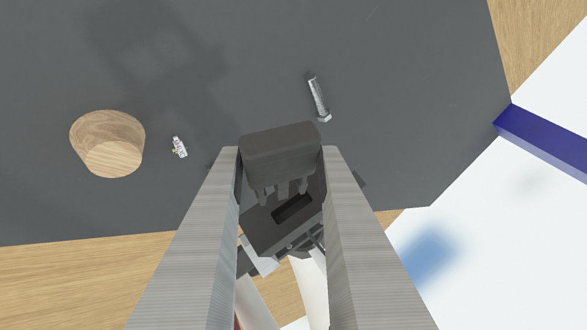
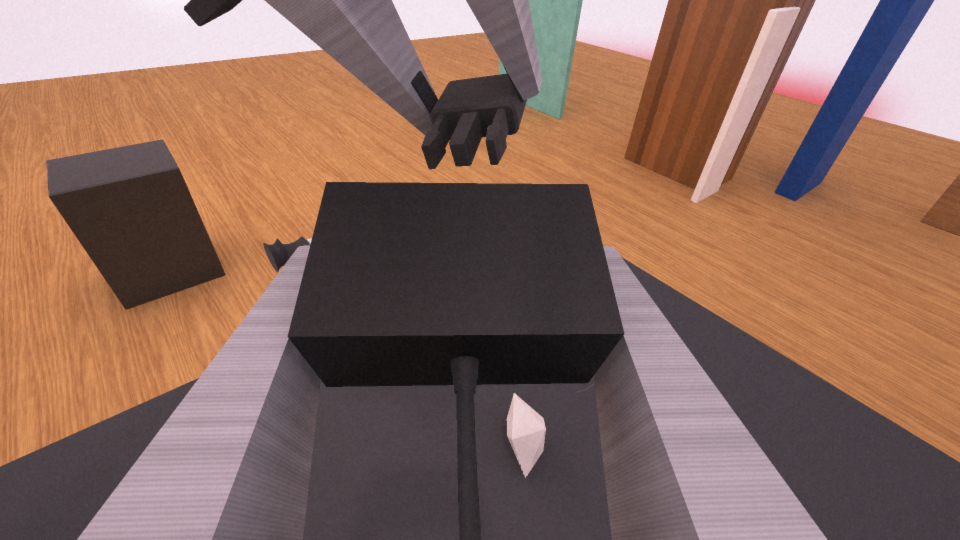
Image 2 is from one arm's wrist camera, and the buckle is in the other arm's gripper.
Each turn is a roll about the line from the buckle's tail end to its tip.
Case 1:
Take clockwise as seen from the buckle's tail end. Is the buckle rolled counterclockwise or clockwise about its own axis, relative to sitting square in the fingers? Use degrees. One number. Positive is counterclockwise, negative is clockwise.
17
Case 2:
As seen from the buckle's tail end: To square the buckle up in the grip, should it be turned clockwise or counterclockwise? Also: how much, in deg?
17° clockwise
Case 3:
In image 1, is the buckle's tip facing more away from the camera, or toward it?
away
